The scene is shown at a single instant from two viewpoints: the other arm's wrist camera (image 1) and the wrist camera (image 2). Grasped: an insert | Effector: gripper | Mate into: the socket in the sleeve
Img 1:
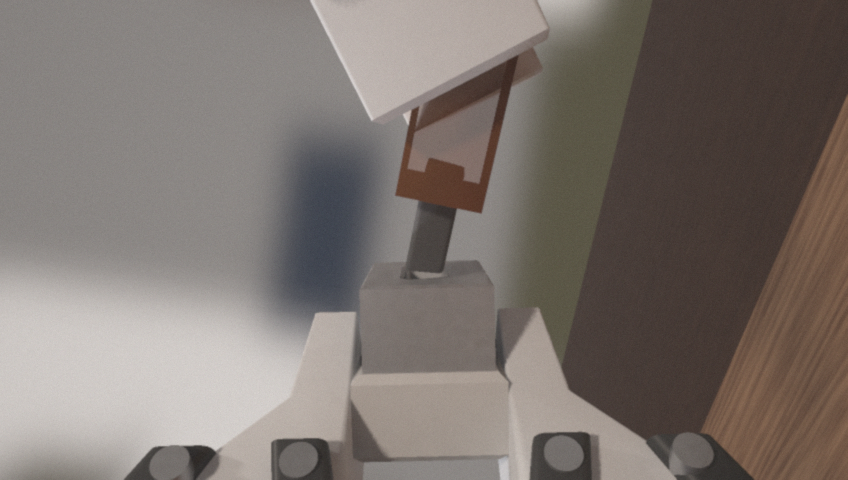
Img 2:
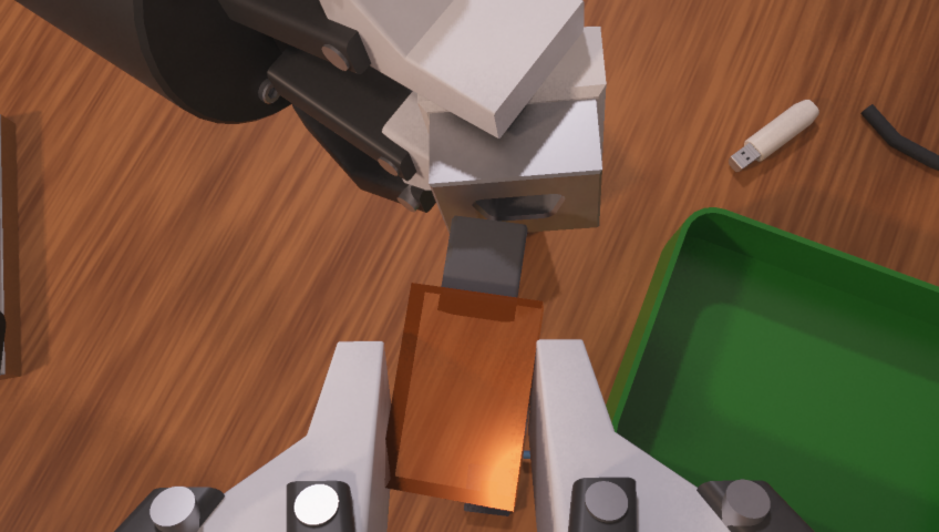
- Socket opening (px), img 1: [426, 271]
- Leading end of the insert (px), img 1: [425, 261]
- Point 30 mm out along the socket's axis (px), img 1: [421, 67]
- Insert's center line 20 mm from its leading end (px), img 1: [454, 123]
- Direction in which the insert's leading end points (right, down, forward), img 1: [-0.19, 0.94, 0.30]
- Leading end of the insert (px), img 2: [491, 223]
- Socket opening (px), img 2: [519, 208]
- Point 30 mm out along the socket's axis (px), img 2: [528, 413]
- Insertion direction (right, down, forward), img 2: [-0.01, -0.93, 0.38]
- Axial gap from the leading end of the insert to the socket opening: 2.1 mm
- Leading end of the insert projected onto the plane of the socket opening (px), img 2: [490, 210]
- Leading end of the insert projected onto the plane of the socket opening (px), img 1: [426, 276]

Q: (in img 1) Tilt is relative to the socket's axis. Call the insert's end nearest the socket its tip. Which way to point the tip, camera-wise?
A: Toward the camera.

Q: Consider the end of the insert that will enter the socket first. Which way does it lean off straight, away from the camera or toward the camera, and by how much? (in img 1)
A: Away from the camera, 12°

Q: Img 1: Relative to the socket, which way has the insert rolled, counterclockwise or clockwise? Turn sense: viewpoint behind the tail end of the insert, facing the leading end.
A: Clockwise

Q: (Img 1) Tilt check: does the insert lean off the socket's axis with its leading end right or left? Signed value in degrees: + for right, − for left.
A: -13

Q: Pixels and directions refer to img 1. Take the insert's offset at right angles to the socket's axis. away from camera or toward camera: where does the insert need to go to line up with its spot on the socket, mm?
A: away from camera, 4.2 mm

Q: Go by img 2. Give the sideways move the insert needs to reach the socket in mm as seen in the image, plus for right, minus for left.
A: +4.2 mm

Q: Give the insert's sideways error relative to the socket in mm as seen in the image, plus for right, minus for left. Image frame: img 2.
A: -4.2 mm
